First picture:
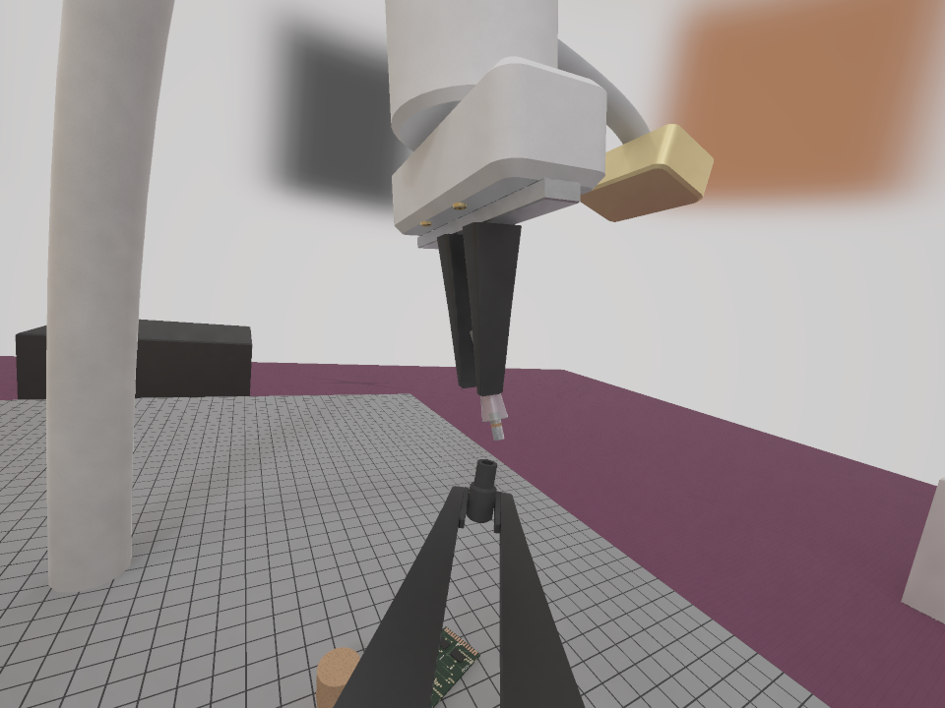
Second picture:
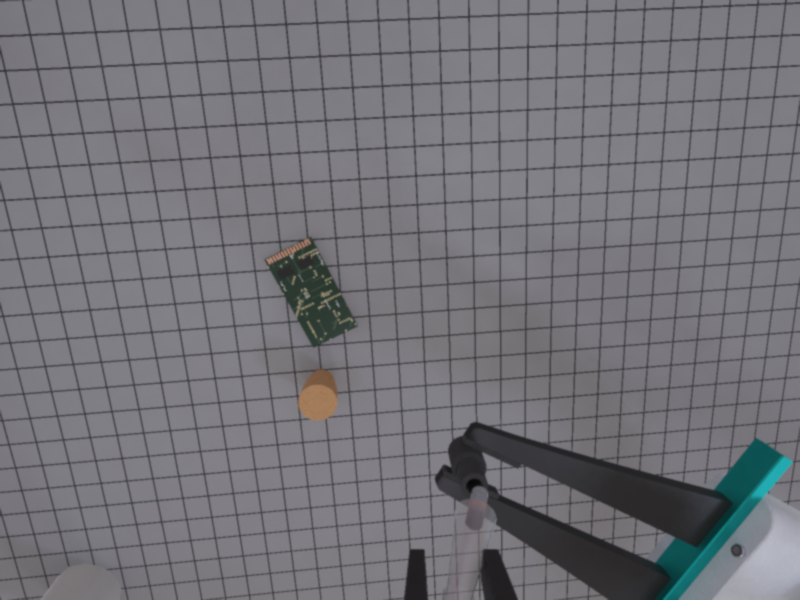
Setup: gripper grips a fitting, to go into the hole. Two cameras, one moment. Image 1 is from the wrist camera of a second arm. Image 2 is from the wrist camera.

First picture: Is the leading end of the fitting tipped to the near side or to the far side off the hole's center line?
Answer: Near side
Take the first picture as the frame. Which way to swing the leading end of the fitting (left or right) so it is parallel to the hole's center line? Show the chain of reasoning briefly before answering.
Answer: Leading end at (499,439)
10 mm back along its center line: (494,416)
If it were straight, that would be at (502,416)
The difference has a component of 8.2 px left
At about 2.35 px/mm, that's 8.2 / 2.35 = 3.5 mm
Its rear end leans asin(3.5 / 10) = 20° that way, so its leading end points right
Answer: Left
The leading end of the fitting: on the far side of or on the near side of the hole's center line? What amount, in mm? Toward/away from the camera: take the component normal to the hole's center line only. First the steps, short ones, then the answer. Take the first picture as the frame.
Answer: The first picture: leading end at (499,439), hole at (487,462)
The second picture: leading end at (480,492), hole at (474,486)
Let g be the gap along the axis, d the offset away from the first picture's camera, and s the offset to the right in the first picture
s ≈ 3.4 mm
In the first picture it looks 10.2 mm out along the axis: 0.95 g + 0.3 d = 10.2
In the second picture it looks 2.0 mm out along the axis: 0.53 g - 0.65 d - 0.55 s = 2.0
Solving: g = 10.0 mm, d = 2.2 mm
Answer: 2.2 mm to the far side
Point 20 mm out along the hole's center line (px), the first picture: (494,416)
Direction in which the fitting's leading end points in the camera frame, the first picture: [0.19, 0.98, -0.12]
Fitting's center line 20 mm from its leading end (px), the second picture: (468,549)
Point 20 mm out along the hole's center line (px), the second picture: (486,527)
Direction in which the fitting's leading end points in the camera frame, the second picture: [0.30, -0.38, 0.88]
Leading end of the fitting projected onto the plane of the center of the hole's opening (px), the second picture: (474,474)
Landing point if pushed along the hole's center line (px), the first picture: (495,462)
